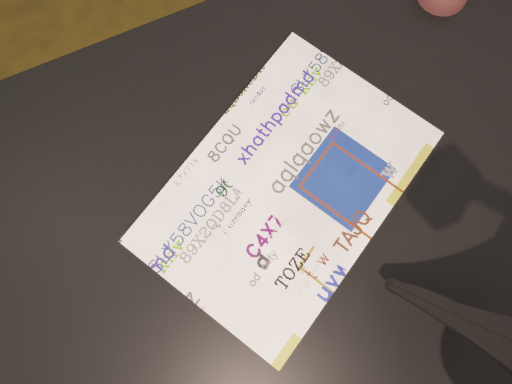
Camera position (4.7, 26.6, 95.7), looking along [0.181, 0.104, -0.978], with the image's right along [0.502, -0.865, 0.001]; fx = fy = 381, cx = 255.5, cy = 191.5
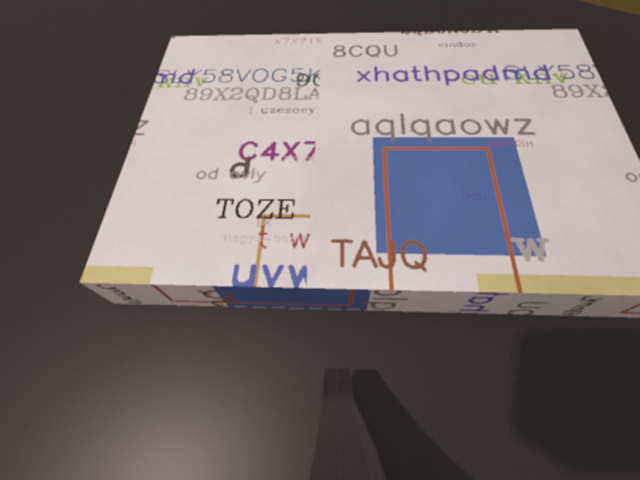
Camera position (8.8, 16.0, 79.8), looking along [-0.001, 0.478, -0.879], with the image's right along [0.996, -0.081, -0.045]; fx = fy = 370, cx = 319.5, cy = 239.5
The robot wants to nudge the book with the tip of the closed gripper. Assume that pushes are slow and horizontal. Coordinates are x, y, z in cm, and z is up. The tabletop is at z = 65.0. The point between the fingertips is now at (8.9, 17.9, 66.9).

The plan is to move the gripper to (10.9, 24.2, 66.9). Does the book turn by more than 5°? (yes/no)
no
